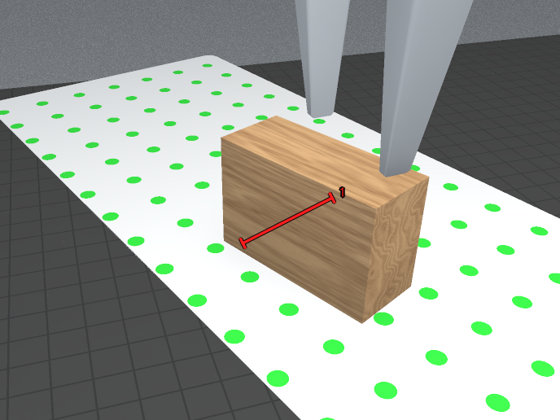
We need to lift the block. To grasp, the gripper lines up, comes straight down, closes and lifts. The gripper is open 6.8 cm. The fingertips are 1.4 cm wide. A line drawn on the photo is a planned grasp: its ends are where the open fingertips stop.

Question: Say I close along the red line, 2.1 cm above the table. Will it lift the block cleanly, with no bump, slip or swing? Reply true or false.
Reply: true
